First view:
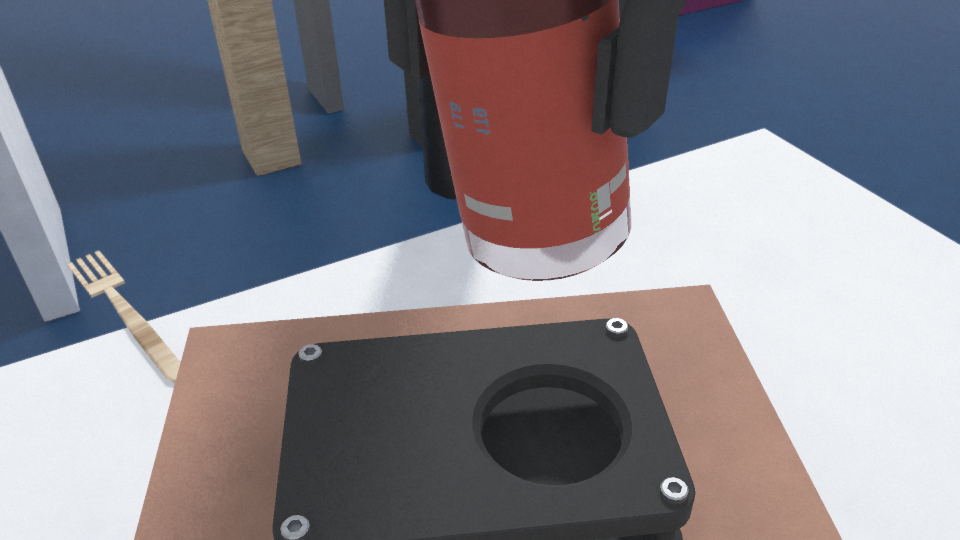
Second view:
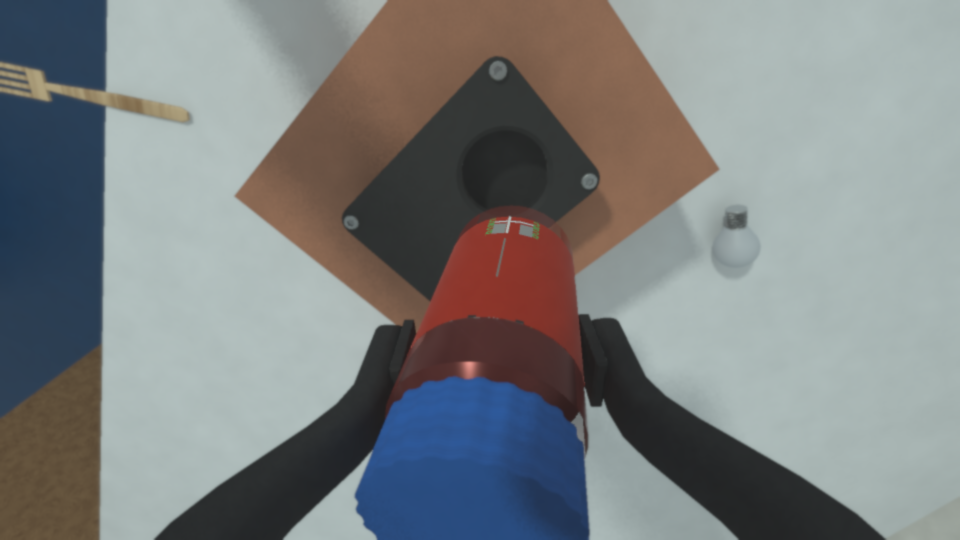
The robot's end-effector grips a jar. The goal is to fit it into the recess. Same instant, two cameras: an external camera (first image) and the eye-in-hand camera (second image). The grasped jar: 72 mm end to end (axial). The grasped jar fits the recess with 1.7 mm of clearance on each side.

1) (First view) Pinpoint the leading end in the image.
(548, 235)

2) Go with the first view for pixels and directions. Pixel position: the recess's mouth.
(551, 420)

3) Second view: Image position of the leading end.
(513, 257)

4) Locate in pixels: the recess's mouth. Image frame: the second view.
(504, 176)

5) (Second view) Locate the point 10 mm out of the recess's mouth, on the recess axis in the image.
(505, 183)

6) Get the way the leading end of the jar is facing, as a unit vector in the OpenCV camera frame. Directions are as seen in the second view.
[0.15, -0.52, 0.84]

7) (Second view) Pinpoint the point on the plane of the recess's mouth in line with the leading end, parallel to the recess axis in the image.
(505, 191)

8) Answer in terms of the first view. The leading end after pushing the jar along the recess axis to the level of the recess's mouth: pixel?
(540, 437)

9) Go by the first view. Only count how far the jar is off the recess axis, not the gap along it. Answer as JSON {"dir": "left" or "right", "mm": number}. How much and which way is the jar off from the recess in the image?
{"dir": "left", "mm": 2.7}

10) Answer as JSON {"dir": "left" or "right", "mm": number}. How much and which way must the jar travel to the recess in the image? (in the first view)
{"dir": "right", "mm": 2.7}

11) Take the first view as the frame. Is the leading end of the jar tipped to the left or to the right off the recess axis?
Right

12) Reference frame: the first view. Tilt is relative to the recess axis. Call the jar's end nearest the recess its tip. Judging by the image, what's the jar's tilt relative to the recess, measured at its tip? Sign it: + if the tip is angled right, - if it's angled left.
8°

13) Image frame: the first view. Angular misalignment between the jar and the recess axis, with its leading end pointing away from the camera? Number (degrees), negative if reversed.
-1

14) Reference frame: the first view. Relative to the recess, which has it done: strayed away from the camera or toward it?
toward
